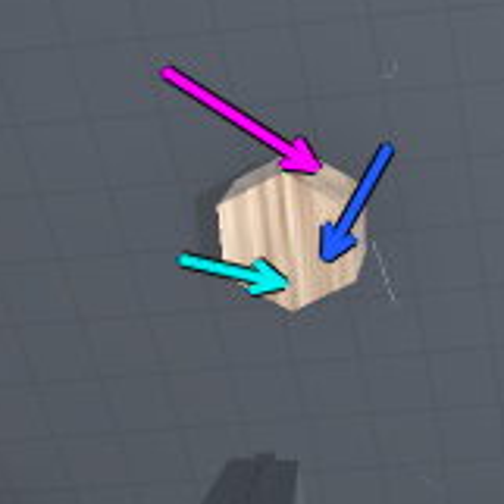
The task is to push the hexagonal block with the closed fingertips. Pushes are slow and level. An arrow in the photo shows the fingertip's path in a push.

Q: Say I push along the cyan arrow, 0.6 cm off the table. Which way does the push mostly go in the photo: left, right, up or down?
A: right

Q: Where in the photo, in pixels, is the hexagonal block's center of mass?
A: (294, 229)

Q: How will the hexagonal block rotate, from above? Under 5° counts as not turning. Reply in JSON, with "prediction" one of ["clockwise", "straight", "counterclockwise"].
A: {"prediction": "counterclockwise"}
